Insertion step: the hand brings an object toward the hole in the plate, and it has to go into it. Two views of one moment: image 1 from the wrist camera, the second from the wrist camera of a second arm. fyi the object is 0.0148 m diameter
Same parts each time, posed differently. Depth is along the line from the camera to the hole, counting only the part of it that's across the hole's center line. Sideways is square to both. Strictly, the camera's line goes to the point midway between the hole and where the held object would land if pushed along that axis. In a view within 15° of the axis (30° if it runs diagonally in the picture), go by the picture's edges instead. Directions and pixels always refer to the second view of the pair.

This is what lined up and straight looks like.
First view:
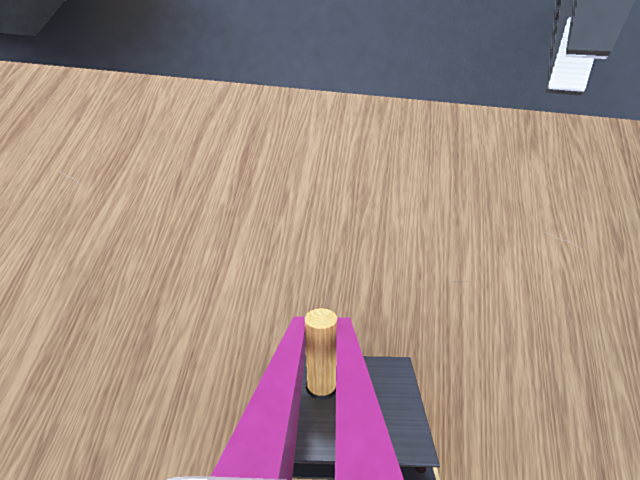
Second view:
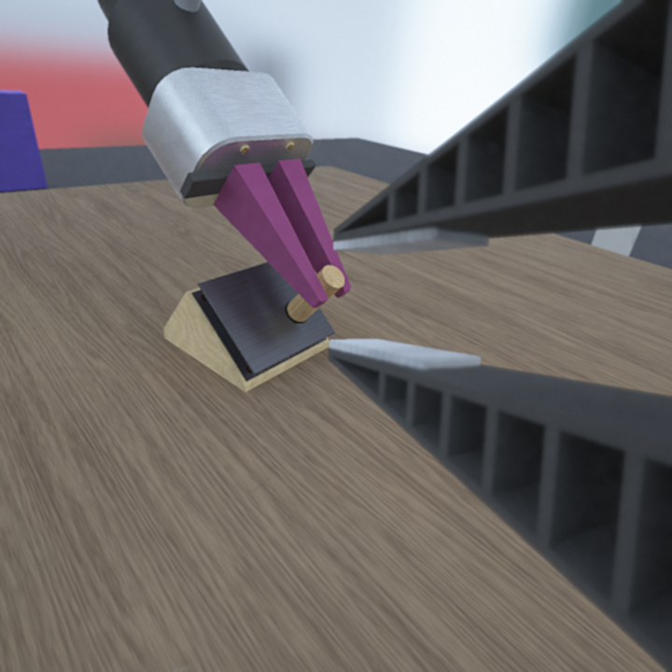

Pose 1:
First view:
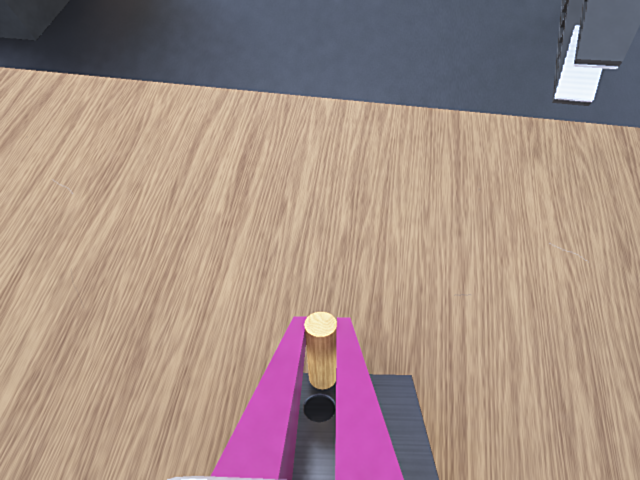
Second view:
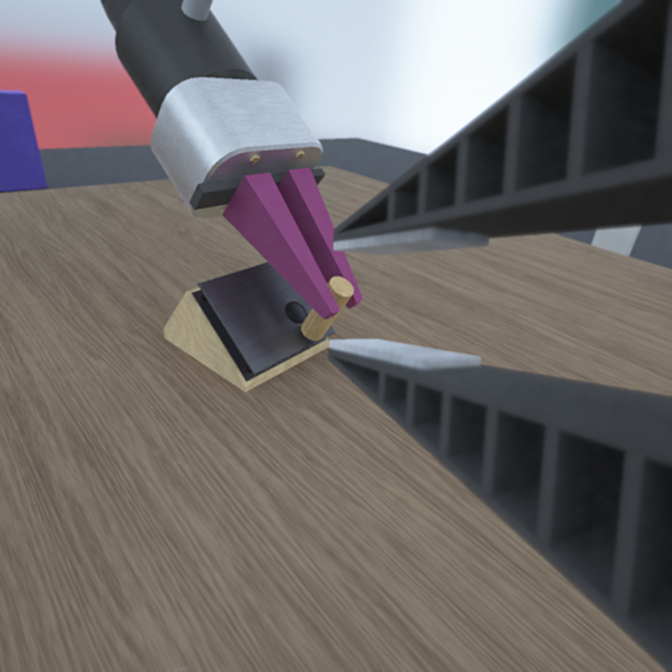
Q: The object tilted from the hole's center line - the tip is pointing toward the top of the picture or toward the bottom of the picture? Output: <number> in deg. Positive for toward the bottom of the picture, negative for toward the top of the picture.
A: 11
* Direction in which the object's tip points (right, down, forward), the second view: [-0.43, 0.59, 0.68]

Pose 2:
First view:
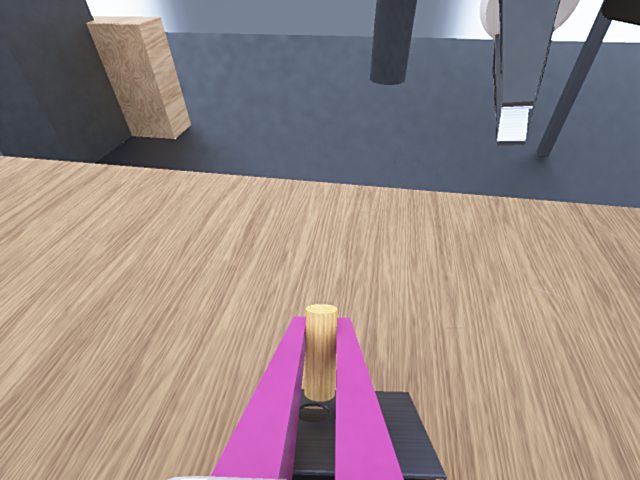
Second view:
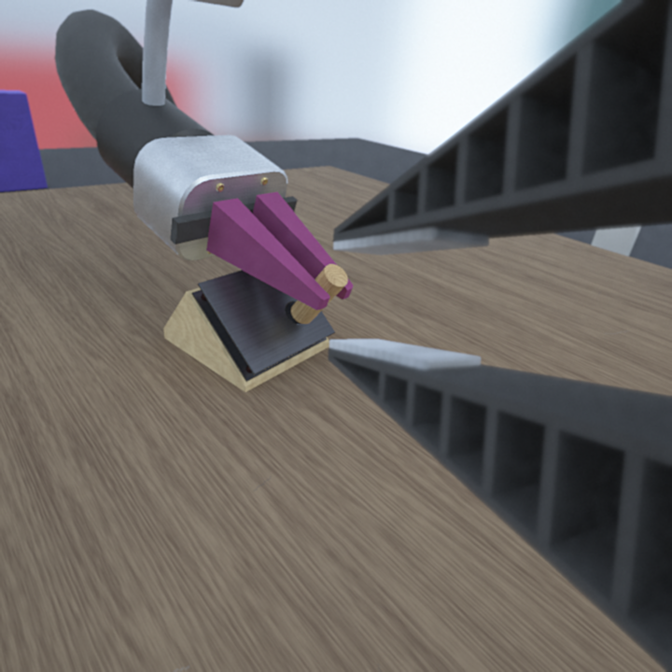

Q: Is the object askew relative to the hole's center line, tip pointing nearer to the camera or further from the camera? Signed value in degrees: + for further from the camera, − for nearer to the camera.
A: 0

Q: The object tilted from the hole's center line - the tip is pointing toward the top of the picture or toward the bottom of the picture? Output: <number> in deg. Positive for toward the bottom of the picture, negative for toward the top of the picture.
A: 3
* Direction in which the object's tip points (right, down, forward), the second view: [-0.50, 0.47, 0.72]

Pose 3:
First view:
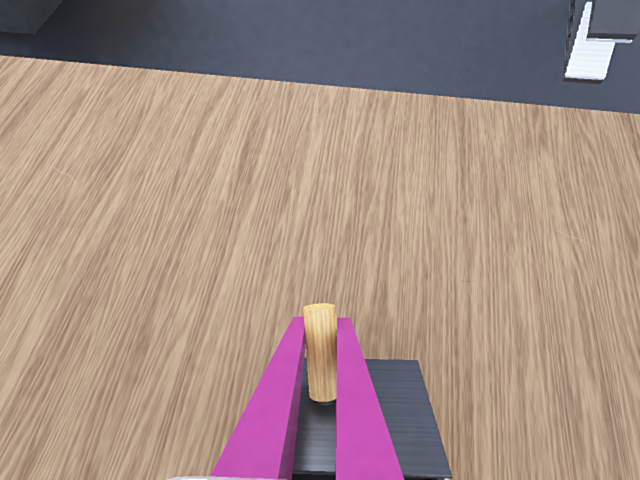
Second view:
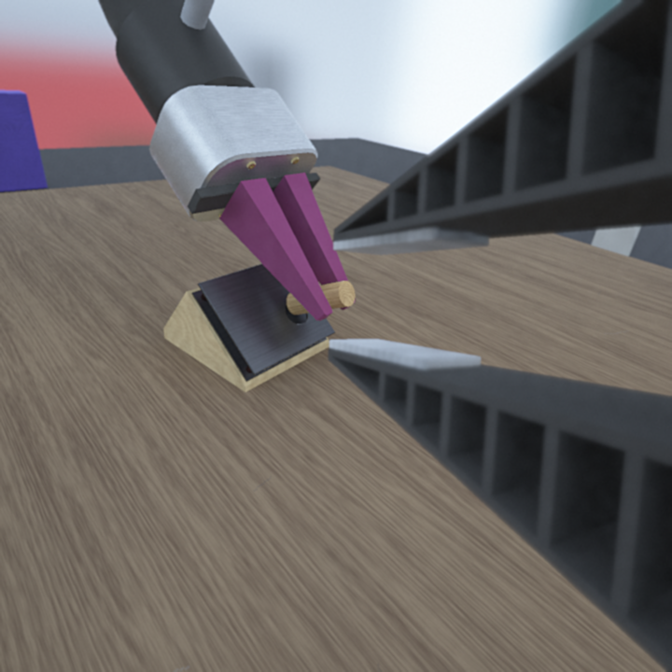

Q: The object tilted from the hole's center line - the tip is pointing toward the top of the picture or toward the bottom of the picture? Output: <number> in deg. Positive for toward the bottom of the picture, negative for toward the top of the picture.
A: -24
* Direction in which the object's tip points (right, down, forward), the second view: [-0.76, 0.08, 0.64]
